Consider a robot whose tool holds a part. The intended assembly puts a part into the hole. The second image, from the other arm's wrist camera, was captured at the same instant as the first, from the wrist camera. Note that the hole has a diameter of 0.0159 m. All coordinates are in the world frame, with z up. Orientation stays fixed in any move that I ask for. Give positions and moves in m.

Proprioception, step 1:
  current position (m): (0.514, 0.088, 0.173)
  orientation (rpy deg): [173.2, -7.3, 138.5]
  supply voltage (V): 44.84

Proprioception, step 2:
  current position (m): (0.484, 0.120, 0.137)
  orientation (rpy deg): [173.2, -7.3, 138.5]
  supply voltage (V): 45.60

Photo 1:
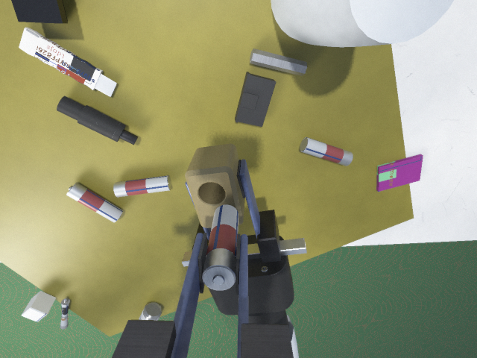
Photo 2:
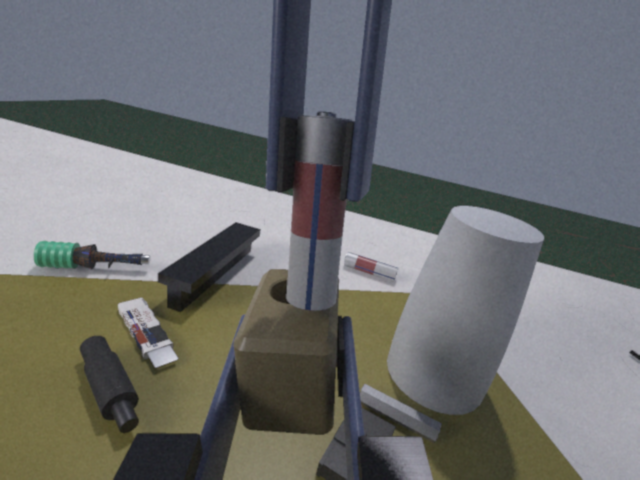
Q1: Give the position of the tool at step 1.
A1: (0.514, 0.088, 0.173)
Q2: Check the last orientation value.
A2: [173.2, -7.3, 138.5]
